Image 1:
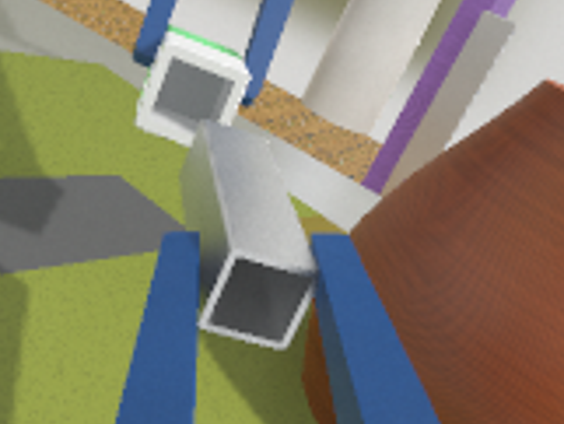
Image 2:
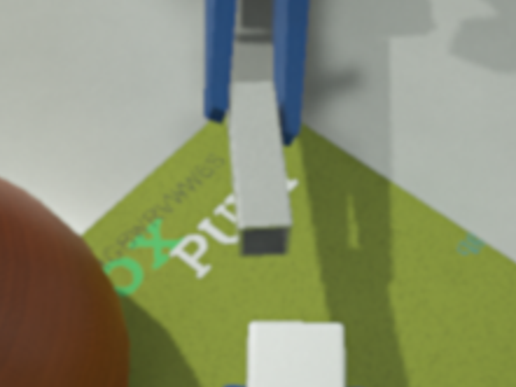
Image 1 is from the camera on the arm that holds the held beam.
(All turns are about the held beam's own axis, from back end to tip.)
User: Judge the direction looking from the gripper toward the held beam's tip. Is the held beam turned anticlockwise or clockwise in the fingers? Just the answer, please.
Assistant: Clockwise

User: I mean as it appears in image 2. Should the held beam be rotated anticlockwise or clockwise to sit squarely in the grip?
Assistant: Clockwise

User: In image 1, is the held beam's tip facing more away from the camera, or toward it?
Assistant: Away

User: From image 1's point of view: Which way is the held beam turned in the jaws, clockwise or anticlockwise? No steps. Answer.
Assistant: Clockwise

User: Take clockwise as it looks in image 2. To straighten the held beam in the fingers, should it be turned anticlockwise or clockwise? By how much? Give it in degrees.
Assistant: 21 degrees clockwise
